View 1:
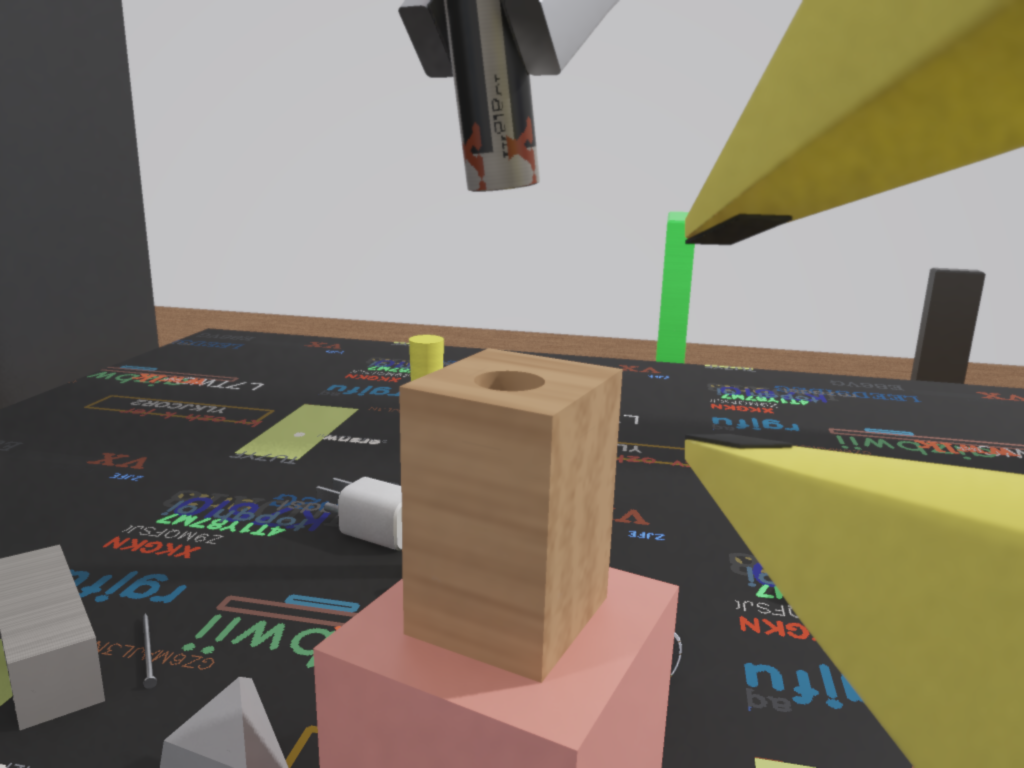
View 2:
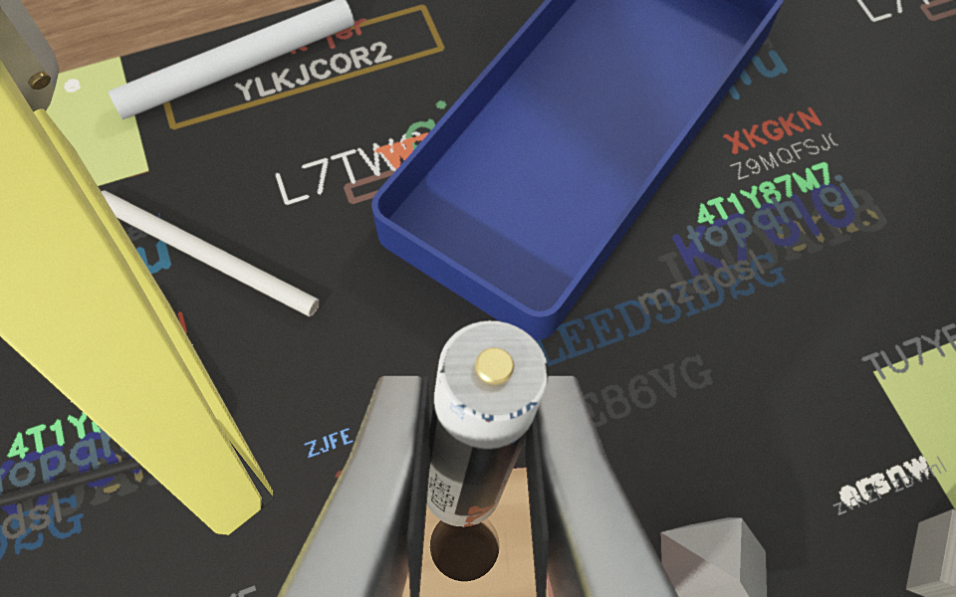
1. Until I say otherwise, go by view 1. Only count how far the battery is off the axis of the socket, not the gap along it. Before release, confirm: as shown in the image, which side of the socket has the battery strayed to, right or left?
Left
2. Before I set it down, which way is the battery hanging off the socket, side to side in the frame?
Left
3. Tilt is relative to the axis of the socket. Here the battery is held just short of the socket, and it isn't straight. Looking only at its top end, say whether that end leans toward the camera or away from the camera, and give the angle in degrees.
Toward the camera, 2°
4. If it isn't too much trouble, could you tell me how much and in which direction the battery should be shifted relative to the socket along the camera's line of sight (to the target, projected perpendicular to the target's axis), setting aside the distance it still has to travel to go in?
3.3 mm away from the camera
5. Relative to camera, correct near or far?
Far
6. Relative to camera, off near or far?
Near
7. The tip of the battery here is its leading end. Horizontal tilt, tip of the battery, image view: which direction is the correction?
Left
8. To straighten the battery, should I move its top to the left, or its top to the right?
Top to the right
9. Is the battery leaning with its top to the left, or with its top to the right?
Top to the left
